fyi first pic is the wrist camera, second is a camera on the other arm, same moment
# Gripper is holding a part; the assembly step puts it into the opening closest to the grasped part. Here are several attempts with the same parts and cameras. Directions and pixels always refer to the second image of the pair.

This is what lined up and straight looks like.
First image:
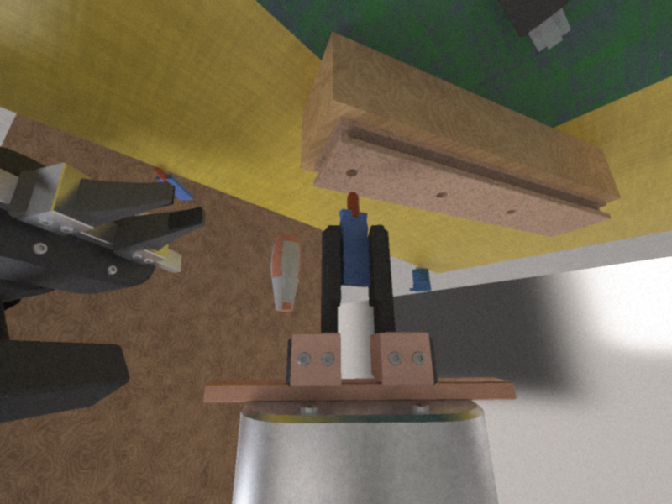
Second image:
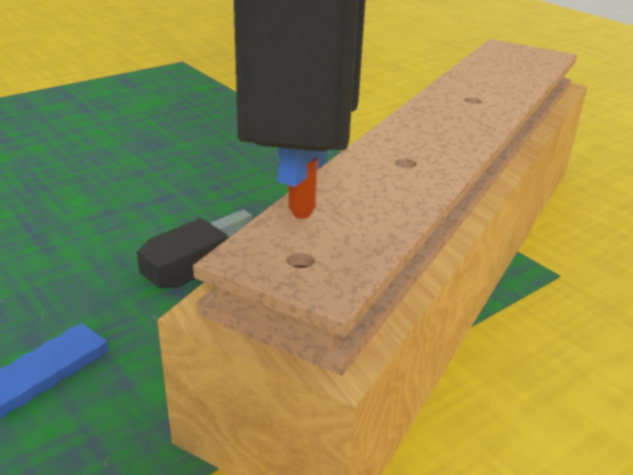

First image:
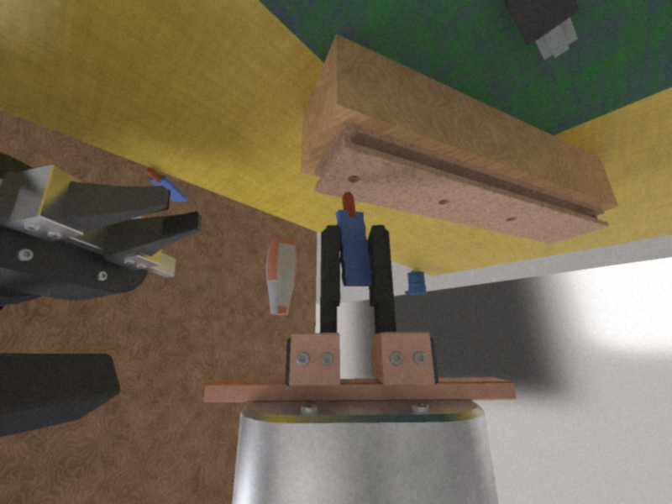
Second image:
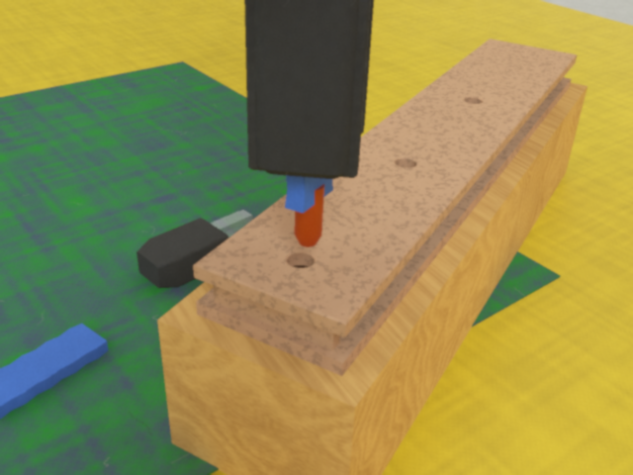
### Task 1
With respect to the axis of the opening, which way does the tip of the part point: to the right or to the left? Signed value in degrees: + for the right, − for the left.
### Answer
-1

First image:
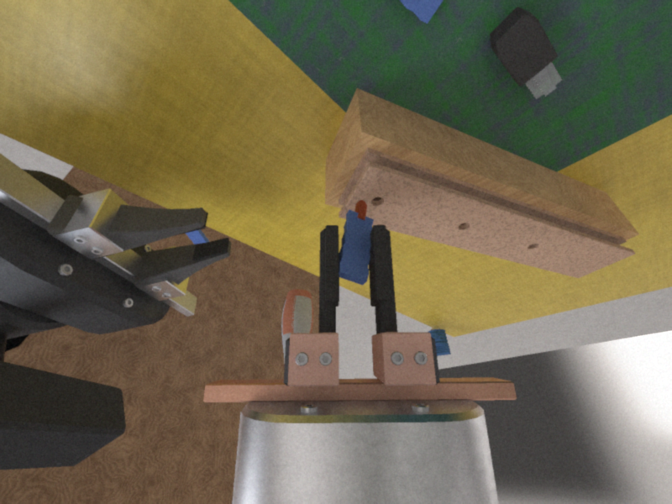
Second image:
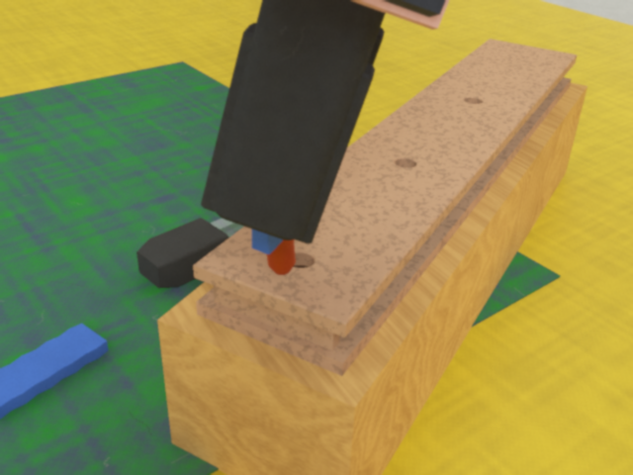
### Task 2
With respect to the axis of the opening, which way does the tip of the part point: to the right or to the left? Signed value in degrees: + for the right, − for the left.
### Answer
4

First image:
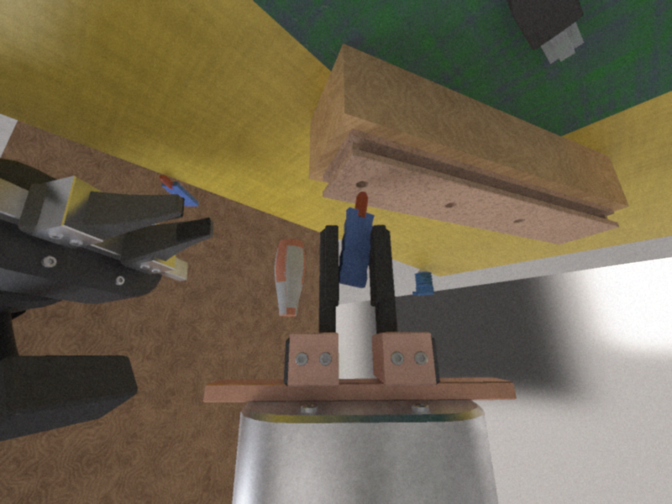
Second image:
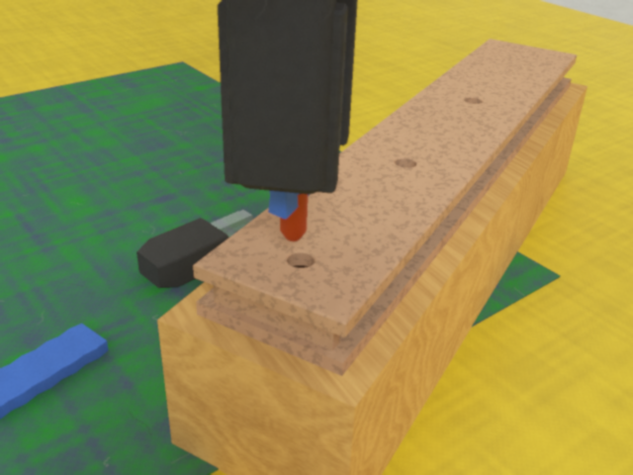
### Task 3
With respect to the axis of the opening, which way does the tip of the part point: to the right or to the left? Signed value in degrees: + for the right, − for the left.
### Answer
0

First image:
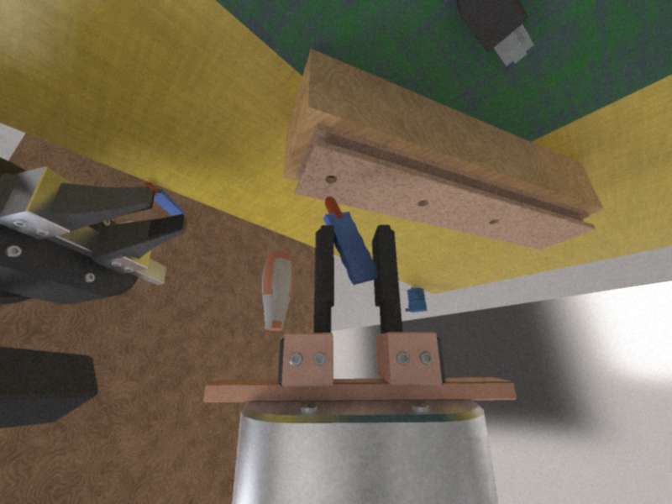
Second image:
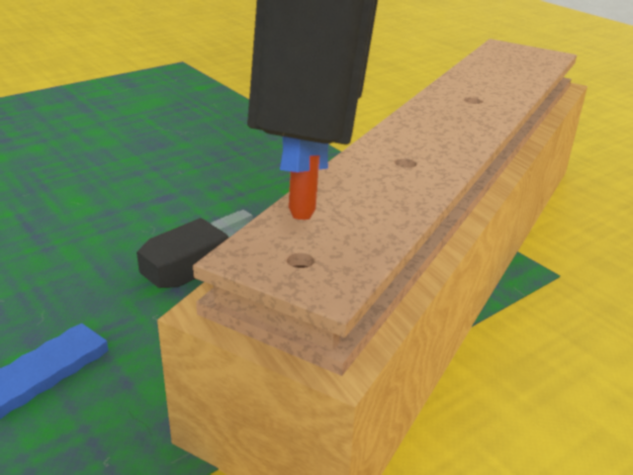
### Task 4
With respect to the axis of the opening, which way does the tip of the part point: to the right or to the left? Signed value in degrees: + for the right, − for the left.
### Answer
-2

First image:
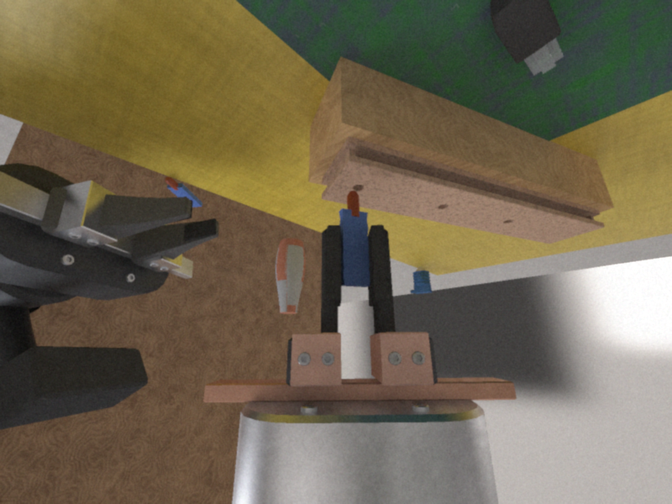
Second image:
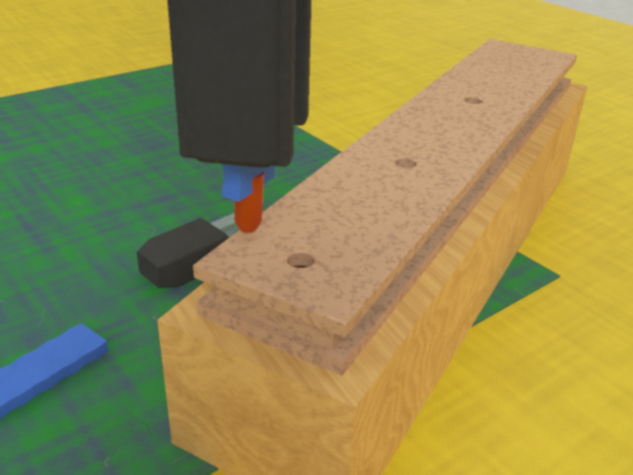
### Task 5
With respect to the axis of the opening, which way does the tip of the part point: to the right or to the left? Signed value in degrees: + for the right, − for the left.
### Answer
-3
